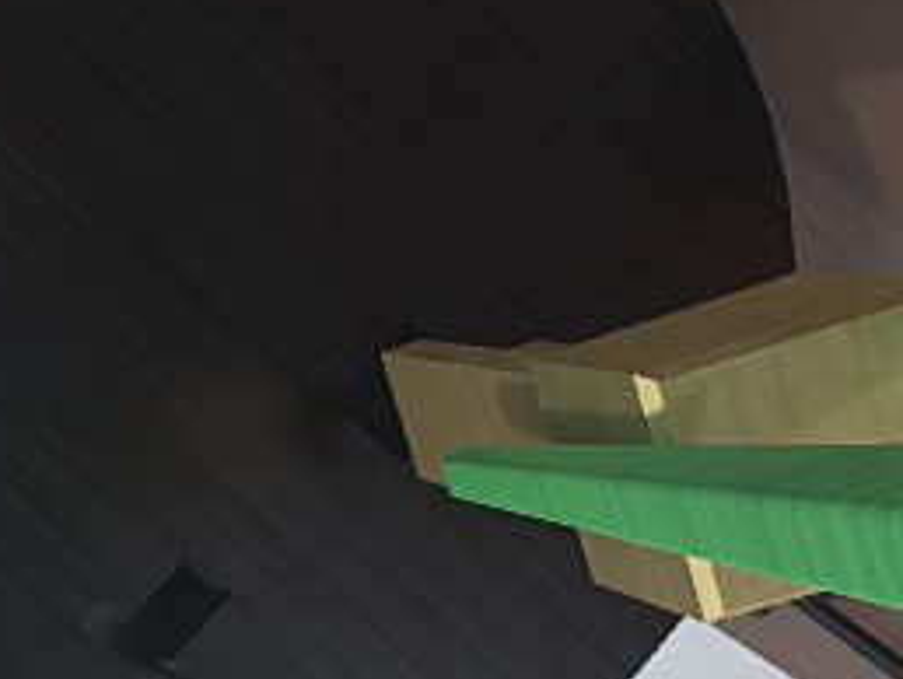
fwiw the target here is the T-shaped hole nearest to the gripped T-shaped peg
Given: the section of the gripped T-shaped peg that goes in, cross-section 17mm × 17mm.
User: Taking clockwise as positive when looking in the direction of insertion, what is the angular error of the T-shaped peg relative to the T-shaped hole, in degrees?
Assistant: 27°

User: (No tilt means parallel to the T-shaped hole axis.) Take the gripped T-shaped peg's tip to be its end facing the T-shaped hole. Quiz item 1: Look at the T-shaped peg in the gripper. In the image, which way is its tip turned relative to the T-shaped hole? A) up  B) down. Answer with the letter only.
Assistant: A

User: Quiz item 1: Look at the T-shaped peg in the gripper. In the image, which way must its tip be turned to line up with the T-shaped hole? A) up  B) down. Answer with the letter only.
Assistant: B

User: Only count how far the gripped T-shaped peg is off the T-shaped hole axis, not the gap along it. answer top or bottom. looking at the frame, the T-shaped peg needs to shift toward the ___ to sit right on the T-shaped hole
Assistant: top

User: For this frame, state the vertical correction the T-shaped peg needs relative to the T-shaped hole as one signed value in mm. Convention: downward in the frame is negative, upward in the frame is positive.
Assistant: +3 mm

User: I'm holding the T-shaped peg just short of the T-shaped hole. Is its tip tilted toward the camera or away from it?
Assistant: Away from the camera.
